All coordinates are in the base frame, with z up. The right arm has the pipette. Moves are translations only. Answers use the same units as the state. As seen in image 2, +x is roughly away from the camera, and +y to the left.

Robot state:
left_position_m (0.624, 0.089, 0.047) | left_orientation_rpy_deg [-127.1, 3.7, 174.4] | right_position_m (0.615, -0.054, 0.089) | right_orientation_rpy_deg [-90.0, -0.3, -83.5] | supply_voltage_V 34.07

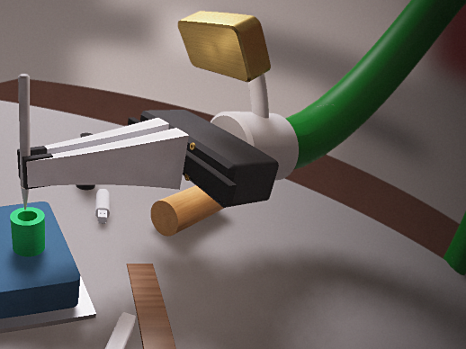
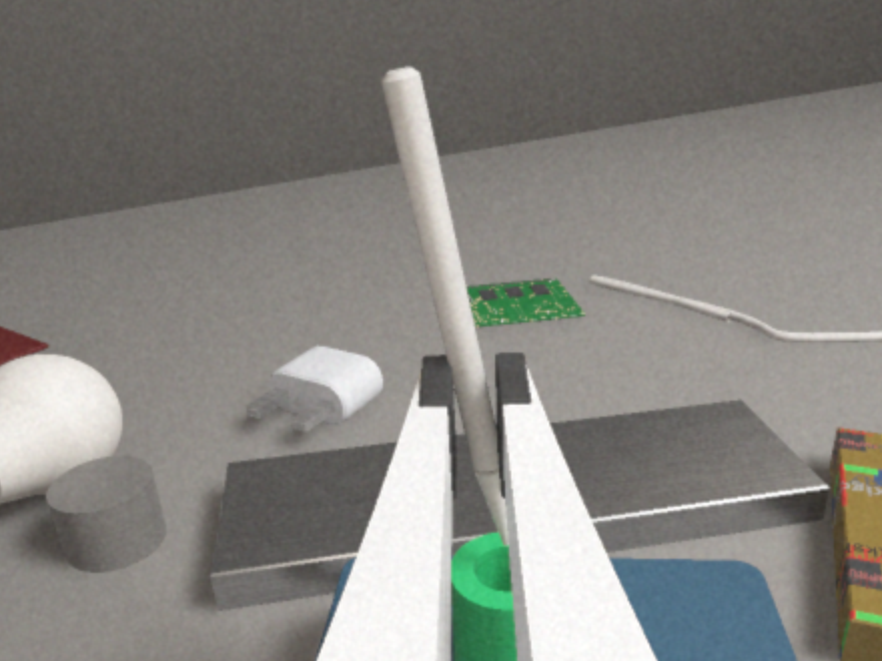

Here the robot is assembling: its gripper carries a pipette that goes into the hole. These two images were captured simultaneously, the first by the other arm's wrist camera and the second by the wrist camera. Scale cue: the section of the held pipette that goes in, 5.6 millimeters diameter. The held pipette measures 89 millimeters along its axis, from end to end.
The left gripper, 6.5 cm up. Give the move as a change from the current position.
(0.000, 0.000, 0.065)
